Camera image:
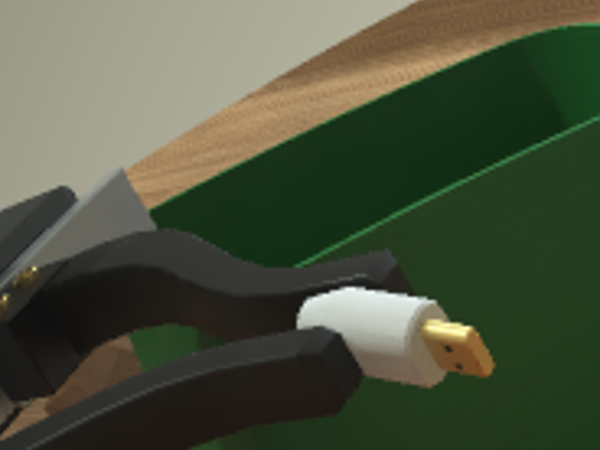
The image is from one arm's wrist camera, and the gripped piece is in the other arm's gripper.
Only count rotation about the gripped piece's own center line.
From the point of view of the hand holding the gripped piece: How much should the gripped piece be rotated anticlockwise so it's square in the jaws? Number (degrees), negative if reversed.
16
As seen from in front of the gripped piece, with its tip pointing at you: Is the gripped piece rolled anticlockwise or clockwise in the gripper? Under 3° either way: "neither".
anticlockwise
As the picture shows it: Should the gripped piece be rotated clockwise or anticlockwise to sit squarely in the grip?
clockwise
